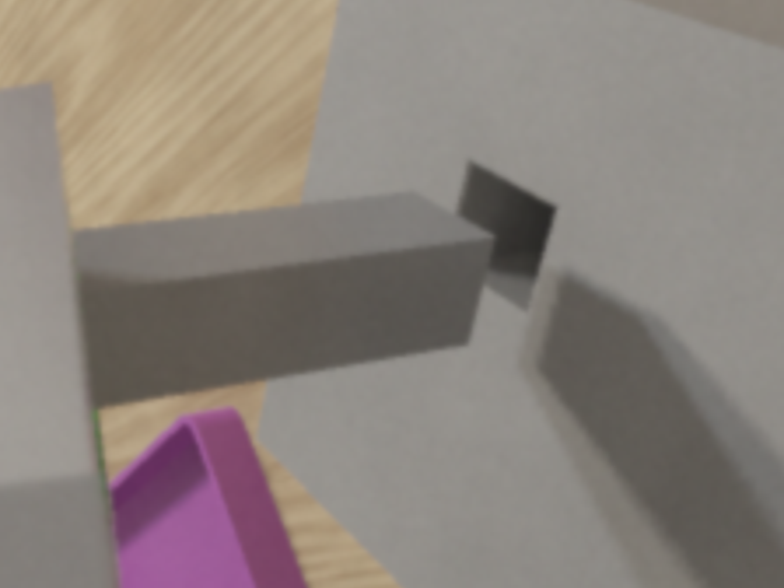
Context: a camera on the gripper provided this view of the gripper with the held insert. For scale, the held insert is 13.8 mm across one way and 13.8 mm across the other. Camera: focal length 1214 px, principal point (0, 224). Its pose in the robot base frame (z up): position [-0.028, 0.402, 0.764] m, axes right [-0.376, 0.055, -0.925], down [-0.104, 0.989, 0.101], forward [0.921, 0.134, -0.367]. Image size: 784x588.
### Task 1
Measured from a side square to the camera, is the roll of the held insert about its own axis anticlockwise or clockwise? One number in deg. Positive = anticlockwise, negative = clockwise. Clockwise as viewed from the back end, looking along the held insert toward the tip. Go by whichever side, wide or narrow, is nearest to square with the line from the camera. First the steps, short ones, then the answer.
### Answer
Across its tip, its midline runs from (429, 318) to (452, 213)
Square to the camera, that would run from (450, 324) to (430, 209)
So it's rolled about 31° clockwise
So: -31

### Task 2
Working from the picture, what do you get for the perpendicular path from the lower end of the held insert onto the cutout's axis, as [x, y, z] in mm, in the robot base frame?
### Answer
[4.2, -1.7, 0.0]

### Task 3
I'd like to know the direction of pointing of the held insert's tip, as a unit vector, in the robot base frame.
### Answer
[0.00, 0.00, -1.00]

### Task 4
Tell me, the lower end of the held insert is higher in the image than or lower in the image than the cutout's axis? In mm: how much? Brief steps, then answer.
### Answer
Tip at (440, 266), cutout at (496, 237)
Gap along the axis ≈ 12.7 mm
Pushed straight in, it lands at (522, 254)
Its miss has a component of 20.8 px toward the bottom of the picture
Scale that way ≈ 8.12 px/mm
Offset = 20.8 / 8.12 = 2.6 mm
So: lower, 2.6 mm

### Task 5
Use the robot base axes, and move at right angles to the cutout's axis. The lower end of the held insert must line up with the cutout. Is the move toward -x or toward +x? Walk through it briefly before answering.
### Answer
Move toward the bottom of the picture ≈ -2.6 mm, along [-0.22, 0.97, 0.00]
Move away from the viewer ≈ 3.7 mm, along [0.97, 0.22, 0.00]
x: -2.6 × -0.22 + 3.7 × 0.97 = 4.2 mm
So: +x

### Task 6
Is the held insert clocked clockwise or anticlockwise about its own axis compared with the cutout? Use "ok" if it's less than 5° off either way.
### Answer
ok

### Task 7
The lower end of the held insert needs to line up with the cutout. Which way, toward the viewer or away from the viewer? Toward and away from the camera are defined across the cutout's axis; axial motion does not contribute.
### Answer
away

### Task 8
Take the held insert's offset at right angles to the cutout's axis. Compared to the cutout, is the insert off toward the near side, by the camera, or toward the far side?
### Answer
Toward the near side, 3.7 mm.

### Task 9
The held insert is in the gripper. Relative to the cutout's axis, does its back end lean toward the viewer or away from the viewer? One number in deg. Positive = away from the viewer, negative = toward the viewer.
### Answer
0

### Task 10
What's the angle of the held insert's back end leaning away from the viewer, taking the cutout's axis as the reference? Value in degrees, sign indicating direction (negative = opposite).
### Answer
0

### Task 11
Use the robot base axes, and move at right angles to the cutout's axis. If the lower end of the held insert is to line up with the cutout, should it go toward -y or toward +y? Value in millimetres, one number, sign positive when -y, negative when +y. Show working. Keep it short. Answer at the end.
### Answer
Move toward the bottom of the picture ≈ -2.6 mm, along [-0.22, 0.97, 0.00]
Move away from the viewer ≈ 3.7 mm, along [0.97, 0.22, 0.00]
y: -2.6 × 0.97 + 3.7 × 0.22 = -1.7 mm
So: 1.7
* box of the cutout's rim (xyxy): [445, 163, 554, 314]
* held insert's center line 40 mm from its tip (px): (142, 309)
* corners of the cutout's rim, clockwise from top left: (470, 163), (554, 208), (524, 314), (445, 263)
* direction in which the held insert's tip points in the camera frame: [0.92, -0.10, 0.37]
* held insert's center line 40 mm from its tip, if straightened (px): (142, 309)
